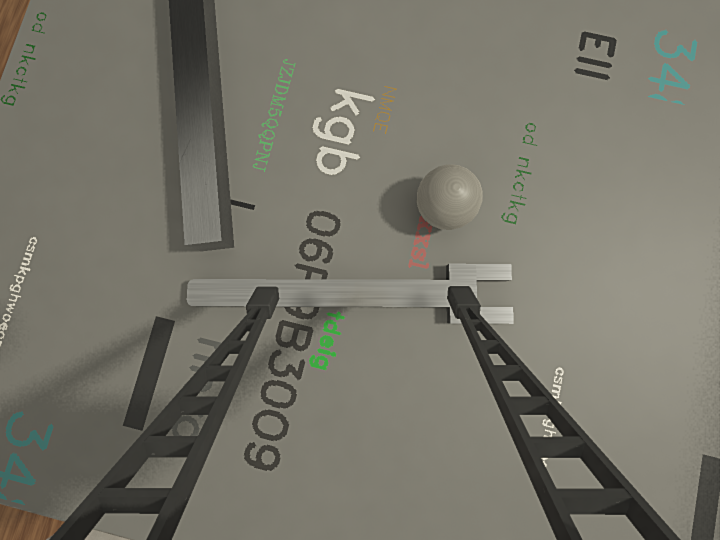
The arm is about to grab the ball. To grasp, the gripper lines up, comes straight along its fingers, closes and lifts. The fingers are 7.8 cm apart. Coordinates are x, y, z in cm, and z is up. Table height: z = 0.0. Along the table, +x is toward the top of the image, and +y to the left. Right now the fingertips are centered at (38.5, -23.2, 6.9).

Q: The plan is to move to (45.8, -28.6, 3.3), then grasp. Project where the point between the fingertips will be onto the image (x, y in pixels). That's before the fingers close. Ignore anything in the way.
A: (456, 171)

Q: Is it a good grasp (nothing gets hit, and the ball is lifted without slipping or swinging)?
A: No

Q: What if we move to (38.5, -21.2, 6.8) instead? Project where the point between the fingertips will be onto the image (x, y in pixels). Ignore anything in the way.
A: (320, 293)

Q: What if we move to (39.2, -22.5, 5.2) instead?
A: (349, 282)

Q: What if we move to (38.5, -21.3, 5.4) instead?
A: (324, 294)

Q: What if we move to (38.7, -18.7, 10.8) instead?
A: (239, 281)

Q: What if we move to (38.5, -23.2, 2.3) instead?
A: (363, 297)

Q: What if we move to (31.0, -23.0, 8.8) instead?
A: (357, 480)

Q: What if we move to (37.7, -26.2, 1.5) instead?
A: (414, 311)
